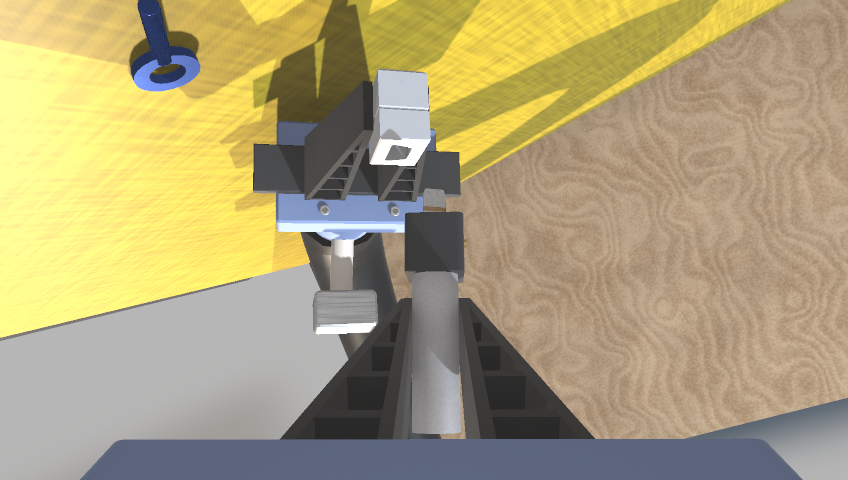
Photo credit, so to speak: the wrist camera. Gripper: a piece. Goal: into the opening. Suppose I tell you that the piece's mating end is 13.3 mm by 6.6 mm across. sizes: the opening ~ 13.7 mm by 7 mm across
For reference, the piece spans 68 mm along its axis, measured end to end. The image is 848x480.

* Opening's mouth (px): [398, 153]
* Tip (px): [434, 194]
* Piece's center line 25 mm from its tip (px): [435, 275]
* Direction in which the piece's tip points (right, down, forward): [0.00, -0.97, 0.24]
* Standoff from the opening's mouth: 17 mm
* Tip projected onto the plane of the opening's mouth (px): [431, 141]
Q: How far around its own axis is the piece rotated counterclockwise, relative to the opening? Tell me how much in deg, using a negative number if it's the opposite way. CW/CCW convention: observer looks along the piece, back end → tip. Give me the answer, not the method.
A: +16
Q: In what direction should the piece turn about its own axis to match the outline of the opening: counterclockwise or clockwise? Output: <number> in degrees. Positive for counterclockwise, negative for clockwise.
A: -16
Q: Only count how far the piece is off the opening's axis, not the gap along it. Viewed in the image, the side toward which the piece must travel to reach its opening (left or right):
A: Left
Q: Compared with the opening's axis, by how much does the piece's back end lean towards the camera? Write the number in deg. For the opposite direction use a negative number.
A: +1
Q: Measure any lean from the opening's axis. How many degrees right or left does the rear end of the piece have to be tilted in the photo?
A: 3° right.
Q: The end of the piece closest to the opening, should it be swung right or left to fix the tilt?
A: It should be swung left.
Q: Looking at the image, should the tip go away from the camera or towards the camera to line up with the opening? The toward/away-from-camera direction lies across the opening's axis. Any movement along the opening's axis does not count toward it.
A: Away
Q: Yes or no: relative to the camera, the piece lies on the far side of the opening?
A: No
